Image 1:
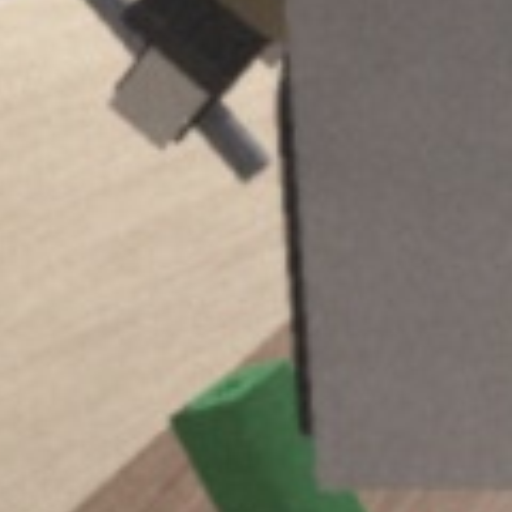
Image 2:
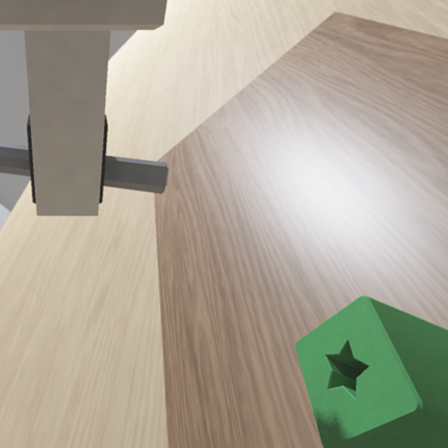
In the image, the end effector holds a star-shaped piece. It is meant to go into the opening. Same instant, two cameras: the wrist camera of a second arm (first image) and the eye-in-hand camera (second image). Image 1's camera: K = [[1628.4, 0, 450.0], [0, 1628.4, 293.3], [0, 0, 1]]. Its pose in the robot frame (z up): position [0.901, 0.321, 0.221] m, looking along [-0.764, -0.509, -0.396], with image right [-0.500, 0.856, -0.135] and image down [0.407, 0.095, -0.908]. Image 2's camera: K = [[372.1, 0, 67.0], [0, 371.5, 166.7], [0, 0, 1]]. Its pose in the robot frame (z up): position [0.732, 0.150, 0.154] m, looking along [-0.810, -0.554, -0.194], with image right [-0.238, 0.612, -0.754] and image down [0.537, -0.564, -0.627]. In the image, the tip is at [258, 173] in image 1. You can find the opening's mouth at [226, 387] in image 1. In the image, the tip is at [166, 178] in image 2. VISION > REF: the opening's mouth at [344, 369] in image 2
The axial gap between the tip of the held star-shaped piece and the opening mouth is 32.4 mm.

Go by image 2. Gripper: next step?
Tilt the star-shaped piece's tail end 15 degrees up in the image and 9 degrees towards the camera, pivoting on its tip. Twist it 2 degrees clockwise, as seen from its tail end. Move the star-shaped piece 0.0218 m down in the image and 0.0297 m towards the camera. Then guide it straight in.
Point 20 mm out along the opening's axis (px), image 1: [179, 296]
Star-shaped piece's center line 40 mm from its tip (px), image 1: [131, 27]
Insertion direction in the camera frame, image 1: [0.43, 0.88, 0.19]
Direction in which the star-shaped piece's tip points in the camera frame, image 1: [0.65, 0.76, 0.03]
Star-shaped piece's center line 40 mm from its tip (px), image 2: [13, 158]
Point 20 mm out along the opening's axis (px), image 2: [233, 322]
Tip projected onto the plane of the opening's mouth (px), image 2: [286, 227]
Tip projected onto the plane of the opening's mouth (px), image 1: [327, 310]

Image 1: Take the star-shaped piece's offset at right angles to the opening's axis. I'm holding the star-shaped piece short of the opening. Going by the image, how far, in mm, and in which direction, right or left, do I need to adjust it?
25.2 mm, left

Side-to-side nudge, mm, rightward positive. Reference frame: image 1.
-25.2 mm
